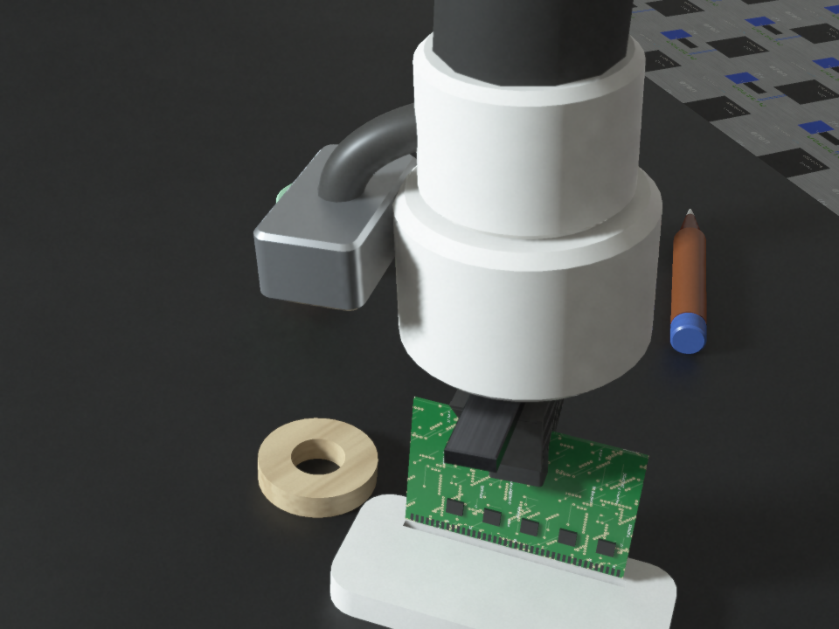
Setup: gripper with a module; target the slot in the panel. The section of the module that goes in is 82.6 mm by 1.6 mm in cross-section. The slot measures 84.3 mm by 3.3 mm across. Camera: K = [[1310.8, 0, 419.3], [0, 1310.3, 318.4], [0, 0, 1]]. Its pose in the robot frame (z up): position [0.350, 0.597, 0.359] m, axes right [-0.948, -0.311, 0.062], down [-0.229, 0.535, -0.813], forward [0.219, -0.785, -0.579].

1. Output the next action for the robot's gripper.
It's lined up and straight, so guide it straight in.
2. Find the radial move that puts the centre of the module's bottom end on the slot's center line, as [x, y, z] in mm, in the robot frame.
[-0.5, 0.4, 0.0]
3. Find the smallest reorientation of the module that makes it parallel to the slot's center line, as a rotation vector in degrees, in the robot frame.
[0, 0, 0]
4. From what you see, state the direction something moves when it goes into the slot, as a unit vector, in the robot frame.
[0.00, 0.00, -1.00]
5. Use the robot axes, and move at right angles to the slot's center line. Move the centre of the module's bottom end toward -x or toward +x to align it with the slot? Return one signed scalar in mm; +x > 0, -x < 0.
-0.5
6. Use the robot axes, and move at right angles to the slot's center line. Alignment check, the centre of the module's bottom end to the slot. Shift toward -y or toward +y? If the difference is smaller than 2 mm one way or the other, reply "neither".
neither
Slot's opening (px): (512, 553)
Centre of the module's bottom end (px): (512, 547)
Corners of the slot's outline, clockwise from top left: (406, 520), (625, 581), (623, 587), (403, 526)
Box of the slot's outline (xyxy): [403, 520, 625, 587]
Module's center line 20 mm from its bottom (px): (517, 507)
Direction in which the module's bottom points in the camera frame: [-0.06, 0.81, 0.58]
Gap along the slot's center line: 2.5 mm
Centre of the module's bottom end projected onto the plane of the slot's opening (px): (511, 551)
